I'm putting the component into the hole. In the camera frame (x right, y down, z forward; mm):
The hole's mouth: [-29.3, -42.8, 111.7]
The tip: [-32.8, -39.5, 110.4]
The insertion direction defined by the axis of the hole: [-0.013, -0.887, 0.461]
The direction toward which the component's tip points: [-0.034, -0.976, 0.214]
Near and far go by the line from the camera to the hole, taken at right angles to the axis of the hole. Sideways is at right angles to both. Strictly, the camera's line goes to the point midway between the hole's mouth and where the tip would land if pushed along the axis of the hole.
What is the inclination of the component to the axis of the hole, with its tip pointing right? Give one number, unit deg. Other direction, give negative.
-6
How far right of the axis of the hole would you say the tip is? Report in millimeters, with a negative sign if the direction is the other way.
-3
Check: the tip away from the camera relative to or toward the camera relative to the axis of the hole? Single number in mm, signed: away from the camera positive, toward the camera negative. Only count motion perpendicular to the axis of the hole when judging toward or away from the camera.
2
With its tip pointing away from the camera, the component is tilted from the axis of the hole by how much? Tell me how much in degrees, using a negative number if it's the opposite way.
-14
